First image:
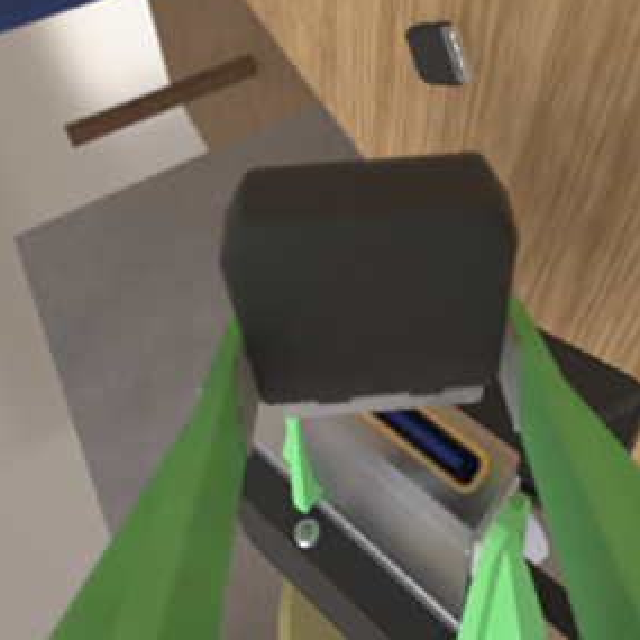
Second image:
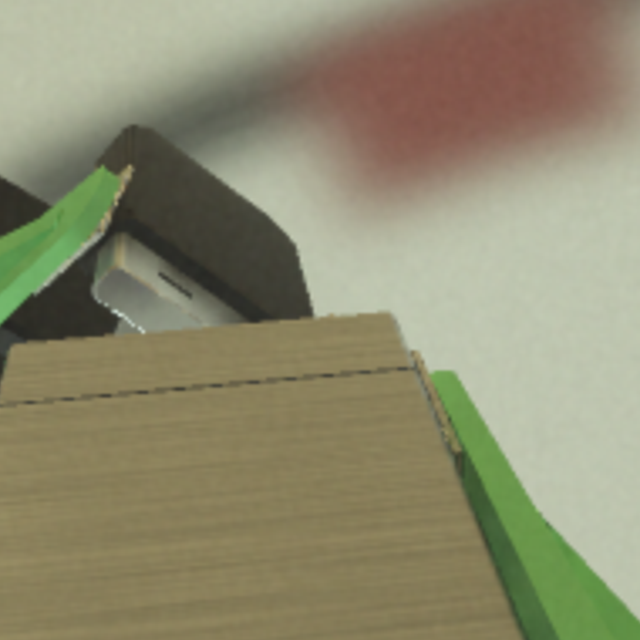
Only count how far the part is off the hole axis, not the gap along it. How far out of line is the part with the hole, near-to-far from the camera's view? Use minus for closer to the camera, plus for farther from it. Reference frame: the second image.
+3.4 mm
